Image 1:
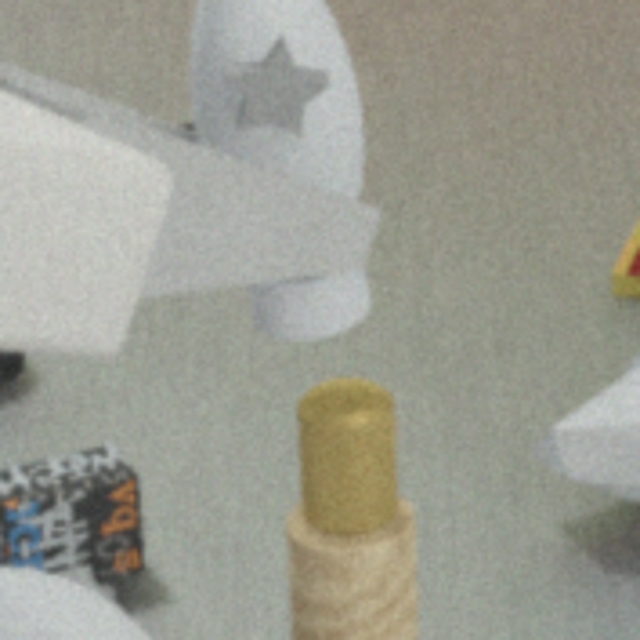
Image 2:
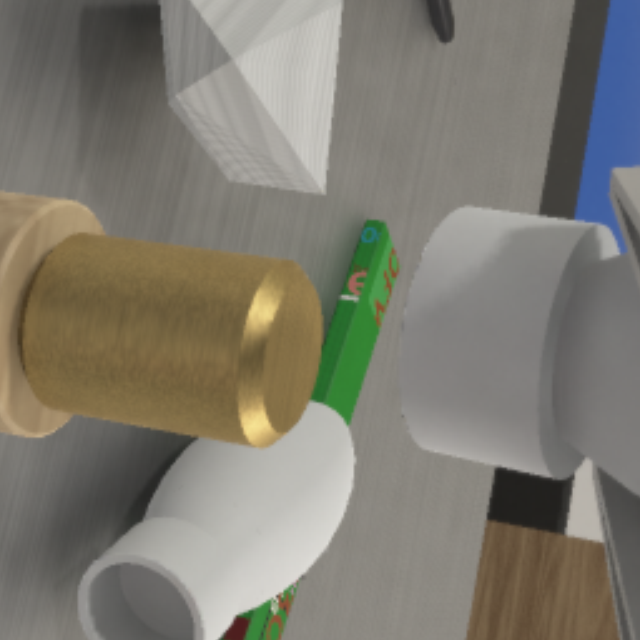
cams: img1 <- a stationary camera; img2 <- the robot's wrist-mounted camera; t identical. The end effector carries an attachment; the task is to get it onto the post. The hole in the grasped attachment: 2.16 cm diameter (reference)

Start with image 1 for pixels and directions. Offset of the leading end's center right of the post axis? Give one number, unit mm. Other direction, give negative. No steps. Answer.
-6.5
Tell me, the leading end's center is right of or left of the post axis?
Left
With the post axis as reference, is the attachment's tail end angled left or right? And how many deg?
6° left
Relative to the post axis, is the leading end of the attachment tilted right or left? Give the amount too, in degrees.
6° right
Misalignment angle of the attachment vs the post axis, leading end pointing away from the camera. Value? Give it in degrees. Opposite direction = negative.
+3
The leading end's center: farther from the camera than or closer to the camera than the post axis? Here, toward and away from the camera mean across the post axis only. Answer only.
Farther
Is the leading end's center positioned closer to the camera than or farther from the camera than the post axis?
Farther
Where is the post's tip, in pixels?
[345, 396]
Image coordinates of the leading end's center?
[311, 311]
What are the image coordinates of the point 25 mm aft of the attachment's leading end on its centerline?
[294, 210]
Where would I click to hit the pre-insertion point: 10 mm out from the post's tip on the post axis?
[343, 355]
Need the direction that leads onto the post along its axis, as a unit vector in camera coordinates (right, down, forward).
[-0.03, 0.92, 0.40]
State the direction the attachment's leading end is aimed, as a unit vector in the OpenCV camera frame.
[0.07, 0.89, 0.46]
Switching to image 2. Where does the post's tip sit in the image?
[293, 356]
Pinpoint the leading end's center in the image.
[450, 327]
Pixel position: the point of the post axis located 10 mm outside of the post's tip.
[378, 369]
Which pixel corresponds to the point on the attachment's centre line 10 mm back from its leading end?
[542, 344]
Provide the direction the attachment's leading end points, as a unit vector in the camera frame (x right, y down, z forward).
[-0.87, -0.12, 0.47]
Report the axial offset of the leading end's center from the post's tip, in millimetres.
18.8
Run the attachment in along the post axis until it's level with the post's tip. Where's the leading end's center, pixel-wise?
[282, 303]
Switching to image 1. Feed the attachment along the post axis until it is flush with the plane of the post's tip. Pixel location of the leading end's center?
[315, 387]
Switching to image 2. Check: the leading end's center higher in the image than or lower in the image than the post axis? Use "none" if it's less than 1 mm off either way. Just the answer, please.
Higher
